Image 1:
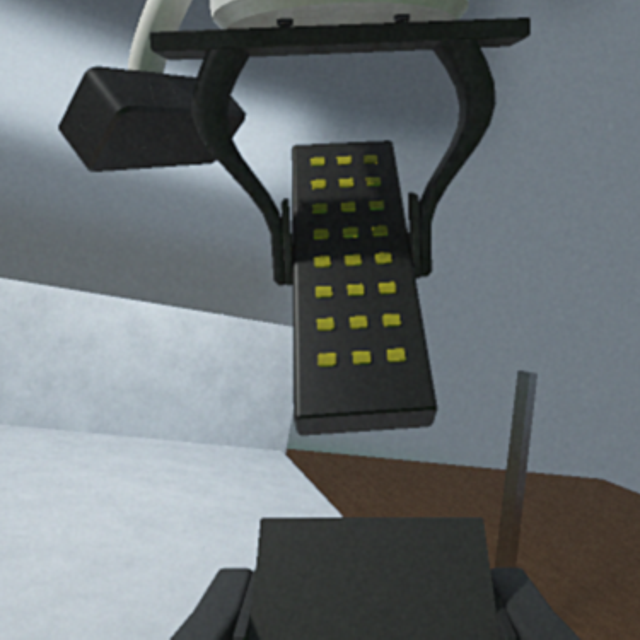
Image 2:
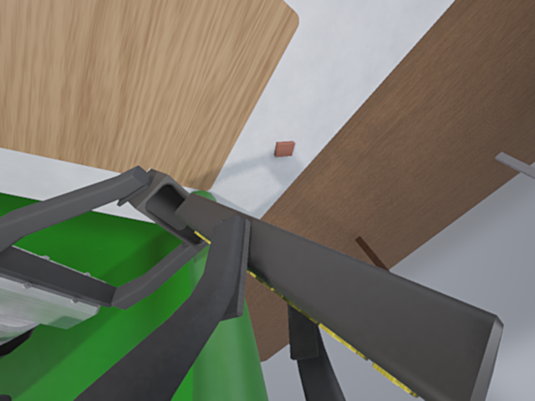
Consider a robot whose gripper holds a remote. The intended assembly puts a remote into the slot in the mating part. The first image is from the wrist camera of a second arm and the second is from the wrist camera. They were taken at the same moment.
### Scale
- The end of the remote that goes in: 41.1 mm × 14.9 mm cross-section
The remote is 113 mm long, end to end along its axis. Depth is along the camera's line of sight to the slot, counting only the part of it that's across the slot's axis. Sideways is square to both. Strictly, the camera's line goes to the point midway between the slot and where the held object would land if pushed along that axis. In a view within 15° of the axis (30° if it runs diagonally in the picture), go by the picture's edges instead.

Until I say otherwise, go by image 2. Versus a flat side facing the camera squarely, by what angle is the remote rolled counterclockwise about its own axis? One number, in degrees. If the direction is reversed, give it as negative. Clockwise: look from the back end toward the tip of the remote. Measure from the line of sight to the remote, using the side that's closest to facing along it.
-7
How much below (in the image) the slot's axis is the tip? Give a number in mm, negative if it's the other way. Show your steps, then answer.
Tip at (210,224), slot at (185,216)
Gap along the axis ≈ 29.1 mm
Pushed straight in, it lands at (188,211)
Its miss has a component of 6.0 px up in the image
Scale that way ≈ 1.6 px/mm
Offset = 6.0 / 1.6 = 3.8 mm
Answer: -3.8
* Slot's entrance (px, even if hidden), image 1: (370,530)
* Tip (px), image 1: (365,423)
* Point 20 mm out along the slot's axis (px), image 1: (368,450)
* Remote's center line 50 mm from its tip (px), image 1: (353,280)
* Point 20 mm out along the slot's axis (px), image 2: (199,225)
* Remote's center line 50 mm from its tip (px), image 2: (266,258)
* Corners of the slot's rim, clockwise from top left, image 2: (168,180), (218,223), (199,247), (143,208)
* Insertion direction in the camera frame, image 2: [-0.66, -0.21, 0.72]
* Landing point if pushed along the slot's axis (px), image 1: (367,533)
